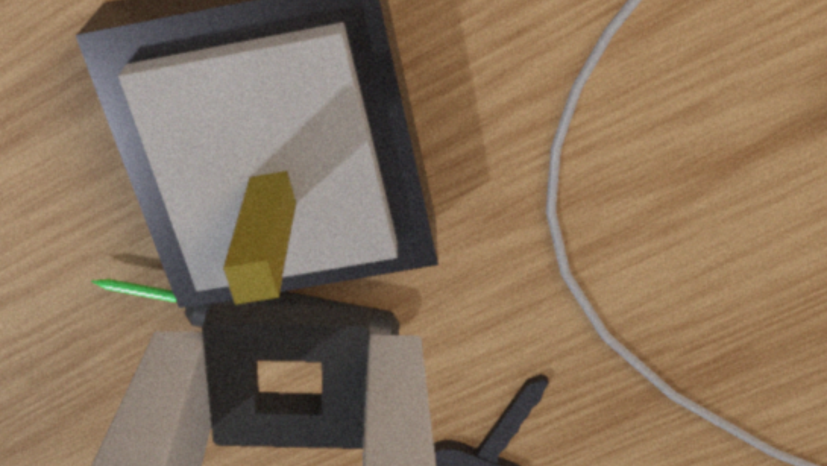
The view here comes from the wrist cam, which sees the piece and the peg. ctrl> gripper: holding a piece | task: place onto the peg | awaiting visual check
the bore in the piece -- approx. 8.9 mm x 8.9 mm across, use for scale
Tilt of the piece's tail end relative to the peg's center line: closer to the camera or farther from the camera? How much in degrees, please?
1° farther
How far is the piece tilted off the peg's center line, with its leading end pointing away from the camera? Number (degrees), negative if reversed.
-1
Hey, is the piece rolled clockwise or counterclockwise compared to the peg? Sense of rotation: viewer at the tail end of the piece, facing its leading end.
clockwise
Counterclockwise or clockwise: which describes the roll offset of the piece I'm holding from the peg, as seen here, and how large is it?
Clockwise, 13°.
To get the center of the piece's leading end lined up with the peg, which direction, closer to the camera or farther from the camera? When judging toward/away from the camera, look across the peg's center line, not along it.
farther
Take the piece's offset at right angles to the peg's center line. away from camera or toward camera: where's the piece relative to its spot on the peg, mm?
toward camera, 4 mm
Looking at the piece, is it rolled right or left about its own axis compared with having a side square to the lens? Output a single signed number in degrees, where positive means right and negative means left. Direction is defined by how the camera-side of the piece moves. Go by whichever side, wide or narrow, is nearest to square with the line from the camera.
-9
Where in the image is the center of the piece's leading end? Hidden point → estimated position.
[291, 366]
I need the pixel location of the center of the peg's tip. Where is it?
[250, 282]
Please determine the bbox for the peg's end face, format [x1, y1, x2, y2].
[222, 260, 278, 304]
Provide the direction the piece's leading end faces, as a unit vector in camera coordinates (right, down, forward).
[0.01, -0.46, 0.89]
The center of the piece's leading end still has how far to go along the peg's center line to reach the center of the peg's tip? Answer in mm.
22 mm
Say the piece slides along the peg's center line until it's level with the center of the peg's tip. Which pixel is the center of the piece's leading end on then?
[305, 272]
